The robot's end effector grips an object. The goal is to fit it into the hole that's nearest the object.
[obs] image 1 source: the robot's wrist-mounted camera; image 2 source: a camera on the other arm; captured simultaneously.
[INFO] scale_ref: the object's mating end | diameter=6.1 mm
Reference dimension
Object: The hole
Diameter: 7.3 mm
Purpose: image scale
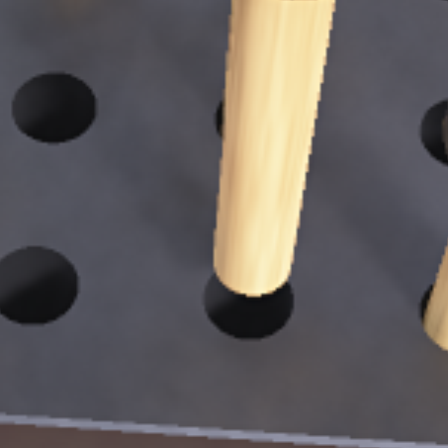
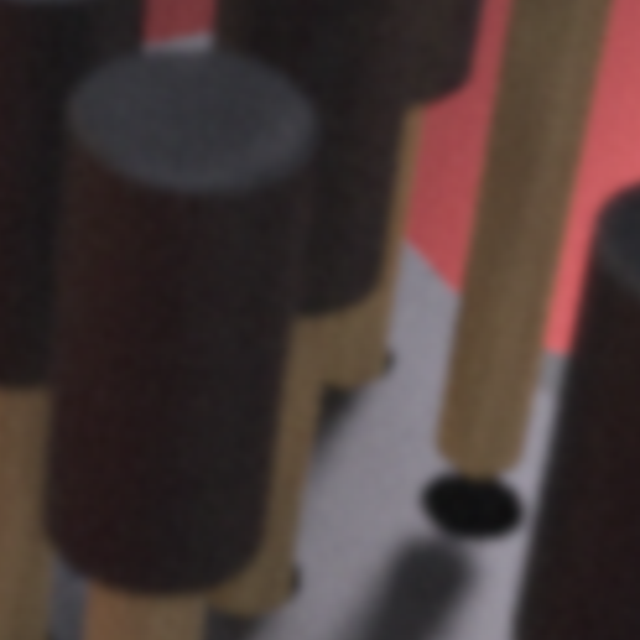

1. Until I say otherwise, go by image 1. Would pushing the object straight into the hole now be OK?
Yes. It's lined up and straight, so guide it straight in.
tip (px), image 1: [252, 261]
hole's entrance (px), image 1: [248, 299]
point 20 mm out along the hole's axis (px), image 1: [265, 163]
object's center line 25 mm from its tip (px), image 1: [276, 69]
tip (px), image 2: [478, 446]
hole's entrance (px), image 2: [472, 505]
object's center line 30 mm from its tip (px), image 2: [550, 61]
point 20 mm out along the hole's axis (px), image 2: [517, 266]
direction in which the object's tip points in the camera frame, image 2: [-0.10, 0.84, 0.54]
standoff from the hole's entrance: 5 mm
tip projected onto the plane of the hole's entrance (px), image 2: [467, 507]
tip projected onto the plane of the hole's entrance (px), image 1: [248, 294]
